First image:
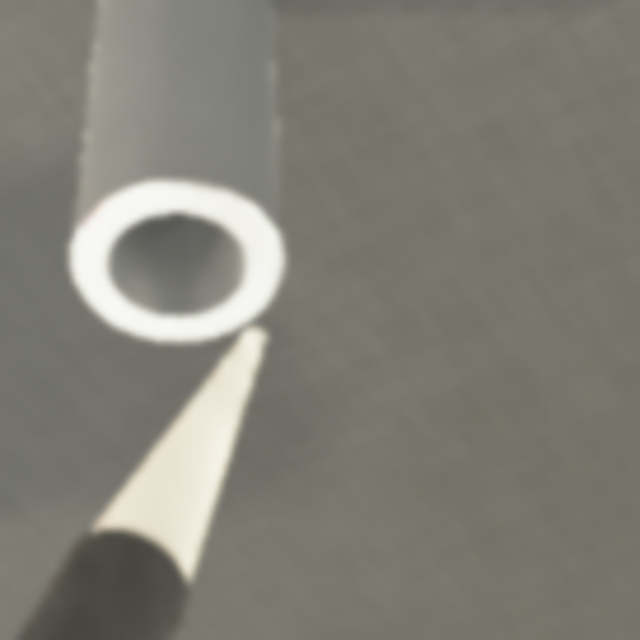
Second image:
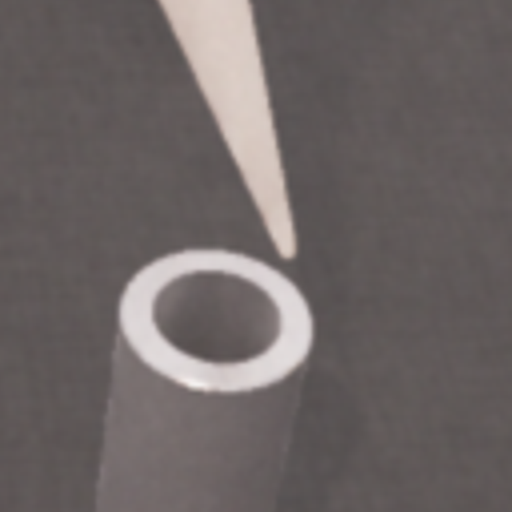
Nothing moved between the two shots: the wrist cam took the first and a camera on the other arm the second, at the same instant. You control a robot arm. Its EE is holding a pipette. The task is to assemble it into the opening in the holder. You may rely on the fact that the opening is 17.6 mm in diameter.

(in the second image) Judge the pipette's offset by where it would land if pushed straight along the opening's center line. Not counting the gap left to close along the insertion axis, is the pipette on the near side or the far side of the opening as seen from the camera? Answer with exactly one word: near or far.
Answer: far
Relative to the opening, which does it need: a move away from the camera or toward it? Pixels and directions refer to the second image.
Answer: toward
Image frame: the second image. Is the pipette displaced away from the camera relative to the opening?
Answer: Yes
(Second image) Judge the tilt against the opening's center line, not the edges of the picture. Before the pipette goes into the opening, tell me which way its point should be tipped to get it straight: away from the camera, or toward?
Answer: Toward
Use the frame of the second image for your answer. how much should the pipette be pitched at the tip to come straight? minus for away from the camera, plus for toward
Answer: +10°
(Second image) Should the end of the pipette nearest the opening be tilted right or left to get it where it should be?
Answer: left
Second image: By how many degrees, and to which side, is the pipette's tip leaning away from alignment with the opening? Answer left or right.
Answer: 20 degrees, right
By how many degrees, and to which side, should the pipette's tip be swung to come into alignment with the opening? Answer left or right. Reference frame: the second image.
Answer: 20 degrees, left
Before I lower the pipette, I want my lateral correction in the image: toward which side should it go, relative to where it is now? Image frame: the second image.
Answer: The left.
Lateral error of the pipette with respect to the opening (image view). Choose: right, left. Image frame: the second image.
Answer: Right
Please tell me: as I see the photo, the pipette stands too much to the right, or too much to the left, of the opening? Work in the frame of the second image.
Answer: Too much to the right
